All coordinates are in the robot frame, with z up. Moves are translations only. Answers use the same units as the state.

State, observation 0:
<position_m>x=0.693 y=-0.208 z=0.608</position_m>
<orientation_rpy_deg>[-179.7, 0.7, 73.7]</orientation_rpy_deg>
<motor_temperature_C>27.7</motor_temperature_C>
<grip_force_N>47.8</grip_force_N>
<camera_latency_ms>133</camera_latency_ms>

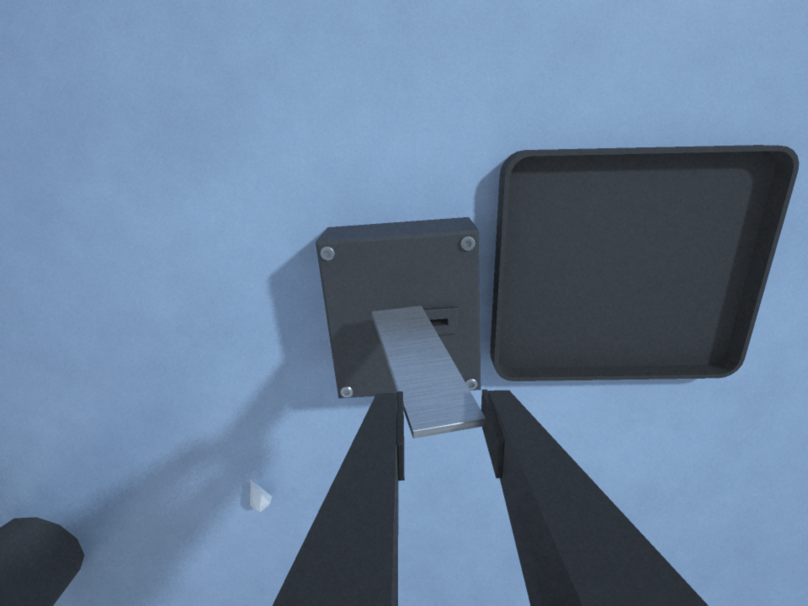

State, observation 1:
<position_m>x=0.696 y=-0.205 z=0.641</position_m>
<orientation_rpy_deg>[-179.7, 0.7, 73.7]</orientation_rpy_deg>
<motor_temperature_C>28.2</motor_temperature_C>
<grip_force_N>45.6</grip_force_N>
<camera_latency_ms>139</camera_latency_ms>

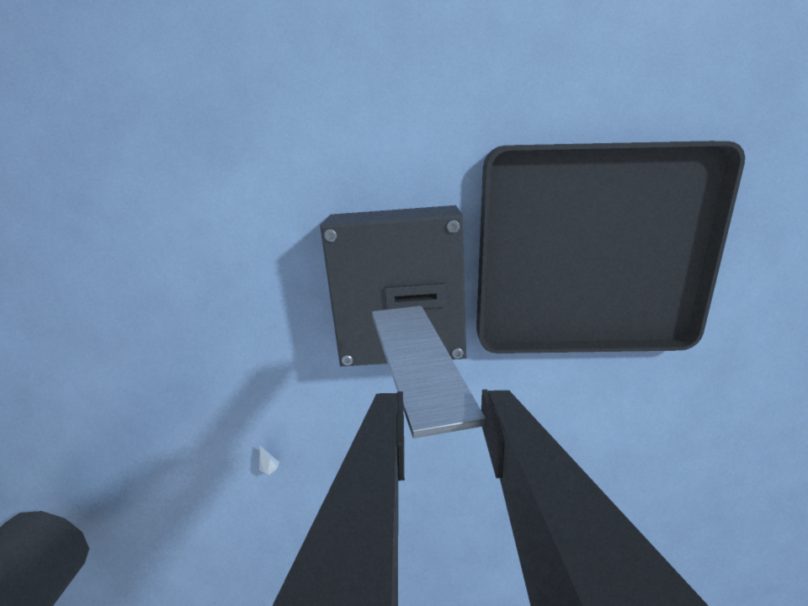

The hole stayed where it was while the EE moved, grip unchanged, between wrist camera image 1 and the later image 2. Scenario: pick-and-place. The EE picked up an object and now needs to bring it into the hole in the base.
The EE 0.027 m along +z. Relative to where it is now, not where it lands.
x=0.000 y=0.000 z=0.027
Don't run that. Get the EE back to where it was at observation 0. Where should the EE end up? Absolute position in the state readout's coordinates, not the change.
x=0.693 y=-0.208 z=0.608
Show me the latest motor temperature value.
28.2 C
